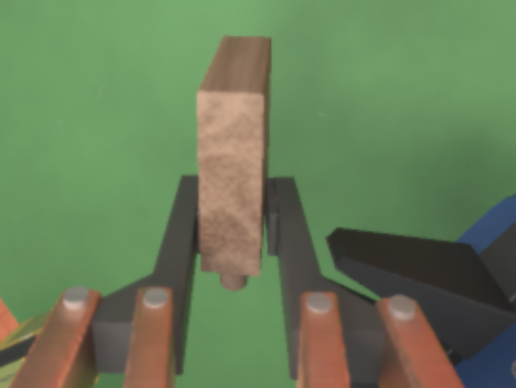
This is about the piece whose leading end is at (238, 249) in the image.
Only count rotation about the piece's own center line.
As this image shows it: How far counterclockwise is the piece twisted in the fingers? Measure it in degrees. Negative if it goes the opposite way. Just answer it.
-5
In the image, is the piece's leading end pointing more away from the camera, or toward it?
Away
